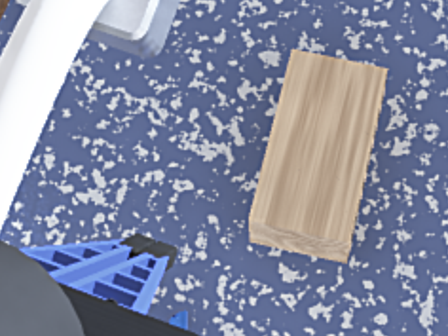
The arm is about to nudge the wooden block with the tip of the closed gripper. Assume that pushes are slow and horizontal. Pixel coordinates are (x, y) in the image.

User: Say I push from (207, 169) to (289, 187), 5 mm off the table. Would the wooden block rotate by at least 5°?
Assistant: Yes
